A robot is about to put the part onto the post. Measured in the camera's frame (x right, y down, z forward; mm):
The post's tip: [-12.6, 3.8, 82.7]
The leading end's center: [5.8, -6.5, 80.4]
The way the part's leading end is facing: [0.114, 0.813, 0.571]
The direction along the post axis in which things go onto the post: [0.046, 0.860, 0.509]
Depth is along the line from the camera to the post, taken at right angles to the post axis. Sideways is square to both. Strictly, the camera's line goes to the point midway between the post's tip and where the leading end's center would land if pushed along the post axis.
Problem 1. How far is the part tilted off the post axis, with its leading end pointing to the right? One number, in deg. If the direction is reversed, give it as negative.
4

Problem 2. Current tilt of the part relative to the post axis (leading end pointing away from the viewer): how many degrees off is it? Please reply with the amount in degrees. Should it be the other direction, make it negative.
4

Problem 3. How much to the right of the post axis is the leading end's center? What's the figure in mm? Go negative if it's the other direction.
19.0

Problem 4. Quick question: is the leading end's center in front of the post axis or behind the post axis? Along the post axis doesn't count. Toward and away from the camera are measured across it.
Behind
